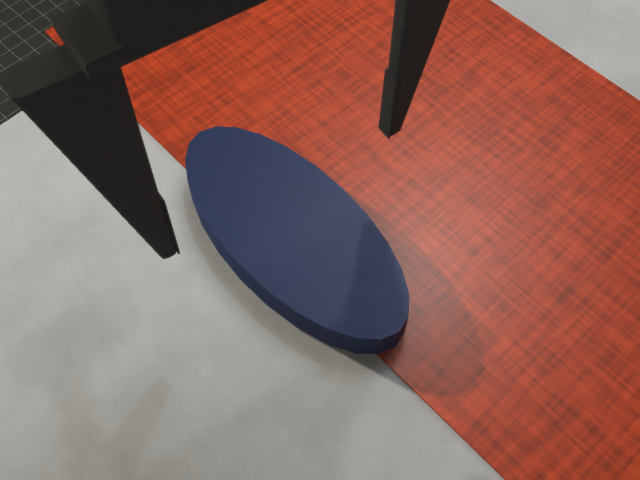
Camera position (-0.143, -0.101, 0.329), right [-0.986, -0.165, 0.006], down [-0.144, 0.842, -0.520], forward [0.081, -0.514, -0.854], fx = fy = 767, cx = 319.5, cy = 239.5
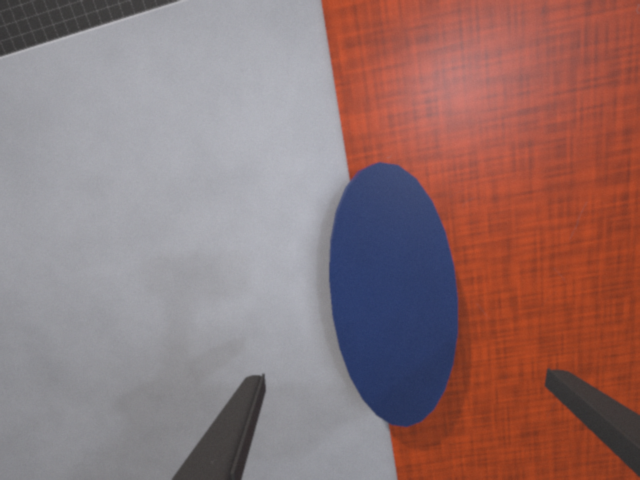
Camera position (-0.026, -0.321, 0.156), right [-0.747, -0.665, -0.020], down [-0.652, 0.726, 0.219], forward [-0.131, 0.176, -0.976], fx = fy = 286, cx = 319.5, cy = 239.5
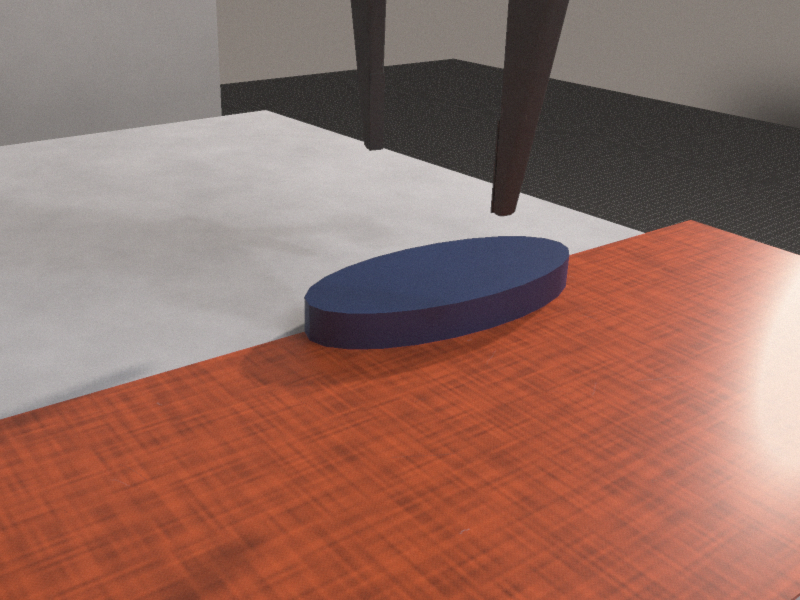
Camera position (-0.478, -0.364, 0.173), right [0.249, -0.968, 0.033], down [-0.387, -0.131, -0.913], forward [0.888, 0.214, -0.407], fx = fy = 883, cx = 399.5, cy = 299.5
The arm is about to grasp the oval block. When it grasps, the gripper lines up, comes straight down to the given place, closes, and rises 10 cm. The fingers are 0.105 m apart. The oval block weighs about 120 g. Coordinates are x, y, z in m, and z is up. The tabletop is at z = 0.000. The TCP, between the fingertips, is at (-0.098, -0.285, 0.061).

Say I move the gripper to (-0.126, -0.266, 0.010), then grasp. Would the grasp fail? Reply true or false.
false

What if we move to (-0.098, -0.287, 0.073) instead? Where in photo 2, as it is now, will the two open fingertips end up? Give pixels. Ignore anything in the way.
(262, 402) and (576, 397)

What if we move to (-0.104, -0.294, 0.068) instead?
(289, 389) and (592, 384)
